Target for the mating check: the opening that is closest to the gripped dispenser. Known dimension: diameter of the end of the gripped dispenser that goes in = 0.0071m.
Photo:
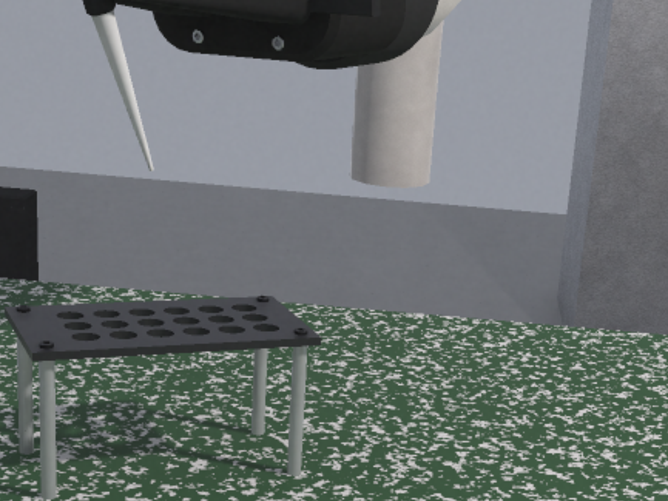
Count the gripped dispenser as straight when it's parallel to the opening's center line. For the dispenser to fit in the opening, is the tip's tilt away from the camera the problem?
Yes
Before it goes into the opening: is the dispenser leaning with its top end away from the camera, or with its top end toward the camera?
toward
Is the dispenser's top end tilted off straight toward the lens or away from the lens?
Toward the lens, 6 degrees.
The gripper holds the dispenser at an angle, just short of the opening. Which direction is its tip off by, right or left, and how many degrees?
Right, 17 degrees
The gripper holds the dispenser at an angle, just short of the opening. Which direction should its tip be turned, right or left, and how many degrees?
Left, 17 degrees
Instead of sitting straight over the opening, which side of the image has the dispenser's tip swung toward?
Right
